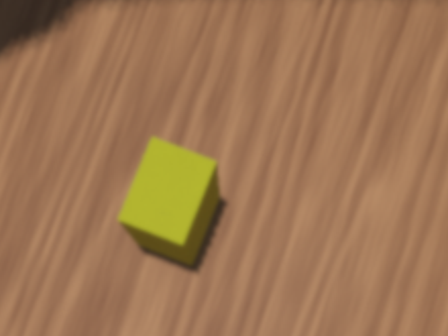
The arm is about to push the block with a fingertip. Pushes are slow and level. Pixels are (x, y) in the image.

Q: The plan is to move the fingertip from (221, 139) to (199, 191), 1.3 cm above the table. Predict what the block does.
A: It slides, and turns clockwise by about 25° (seen from above).
